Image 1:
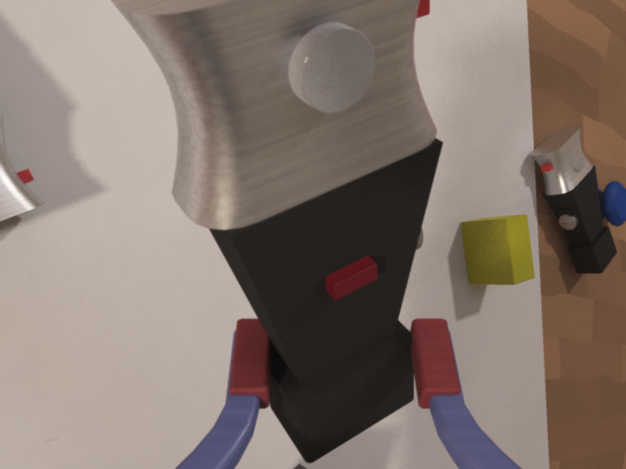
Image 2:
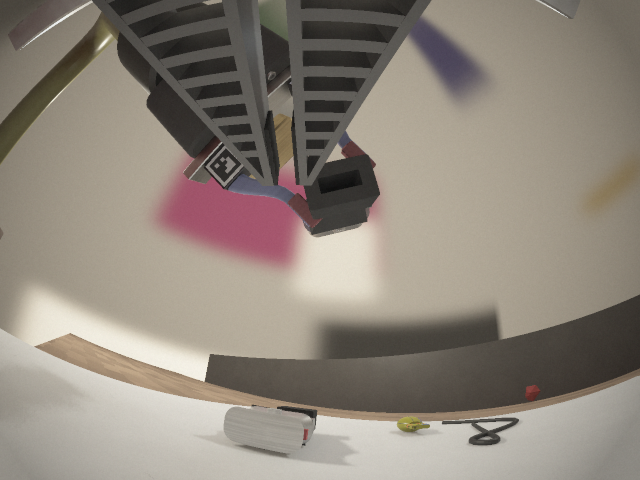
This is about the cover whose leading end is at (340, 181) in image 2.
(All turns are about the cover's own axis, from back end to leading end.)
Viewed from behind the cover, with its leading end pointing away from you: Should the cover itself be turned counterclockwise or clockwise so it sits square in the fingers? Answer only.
clockwise
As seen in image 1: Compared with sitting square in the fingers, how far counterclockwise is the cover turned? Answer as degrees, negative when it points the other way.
31
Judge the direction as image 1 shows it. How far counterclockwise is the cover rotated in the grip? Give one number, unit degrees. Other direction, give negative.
31
